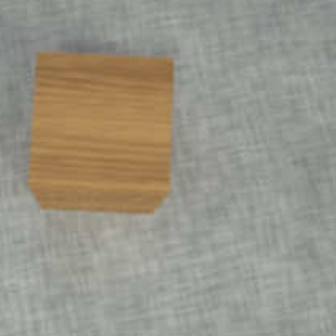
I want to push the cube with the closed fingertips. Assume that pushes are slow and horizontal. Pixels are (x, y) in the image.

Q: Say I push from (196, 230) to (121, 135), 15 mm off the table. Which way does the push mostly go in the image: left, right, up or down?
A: up

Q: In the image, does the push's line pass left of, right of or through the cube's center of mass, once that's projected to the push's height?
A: Right of it

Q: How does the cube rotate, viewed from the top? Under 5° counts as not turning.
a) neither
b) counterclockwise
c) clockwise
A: b
